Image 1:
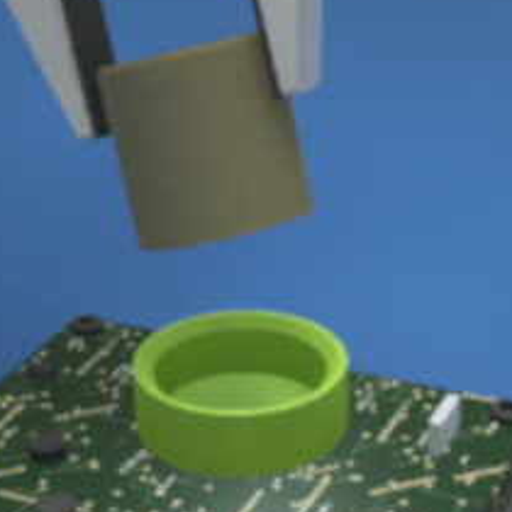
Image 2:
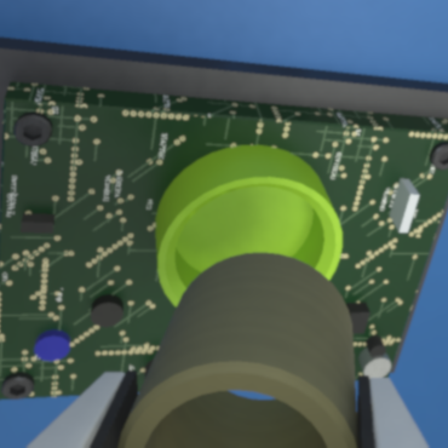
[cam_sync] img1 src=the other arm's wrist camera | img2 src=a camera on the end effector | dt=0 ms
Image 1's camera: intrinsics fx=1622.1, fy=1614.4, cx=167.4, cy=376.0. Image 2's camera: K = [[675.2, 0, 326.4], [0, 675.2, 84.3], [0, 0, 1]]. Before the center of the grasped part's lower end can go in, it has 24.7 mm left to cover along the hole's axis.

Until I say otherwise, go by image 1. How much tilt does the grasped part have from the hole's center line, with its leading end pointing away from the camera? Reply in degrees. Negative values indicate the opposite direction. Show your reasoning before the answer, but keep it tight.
If it were straight, the grasped part would be seen about 65° from end-on
It's seen about 83° from end-on
Its tail end leans 83 - 65 = 18° away from the camera, so its leading end points towards the camera
Final answer: -18
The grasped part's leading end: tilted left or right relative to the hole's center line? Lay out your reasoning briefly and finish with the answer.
Leading end at (226, 228)
30 mm back along its center line: (187, 59)
If it were straight, that would be at (220, 63)
The difference has a component of 34.4 px left
At about 5.94 px/mm, that's 34.4 / 5.94 = 5.8 mm
Its tail end leans asin(5.8 / 30) = 11° that way, so its leading end points right
Final answer: Right
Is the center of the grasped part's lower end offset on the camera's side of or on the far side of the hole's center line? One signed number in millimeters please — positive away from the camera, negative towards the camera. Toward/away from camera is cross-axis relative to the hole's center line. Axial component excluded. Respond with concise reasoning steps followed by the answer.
Image 1: leading end at (226, 228), hole at (239, 359)
Image 2: leading end at (262, 336), hole at (253, 256)
Let g be the gap along the axis, d the offset away from image 1's camera, and s the offset to the right in image 1
s ≈ -1.5 mm
In image 1 it looks 23.2 mm out along the axis: 0.87 g + 0.49 d = 23.2
In image 2 it looks 13.5 mm out along the axis: 0.64 g - 0.76 d - 0.07 s = 13.5
Solving: g = 24.8 mm, d = 3.3 mm
Final answer: +3.3
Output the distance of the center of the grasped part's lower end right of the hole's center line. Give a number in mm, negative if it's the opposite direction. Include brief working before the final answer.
Leading end at (226, 228), hole at (239, 359)
Gap along the axis ≈ 24.7 mm
Pushed straight in, it lands at (230, 351)
Its miss has a component of 8.5 px left
Scale that way ≈ 5.51 px/mm
Offset = 8.5 / 5.51 = 1.5 mm
Final answer: -1.5
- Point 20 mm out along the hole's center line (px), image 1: (236, 260)
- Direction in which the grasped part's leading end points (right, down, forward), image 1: [0.23, 0.95, 0.20]
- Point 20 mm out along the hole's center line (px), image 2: (270, 326)
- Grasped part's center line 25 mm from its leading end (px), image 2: (243, 438)
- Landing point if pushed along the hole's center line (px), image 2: (241, 247)
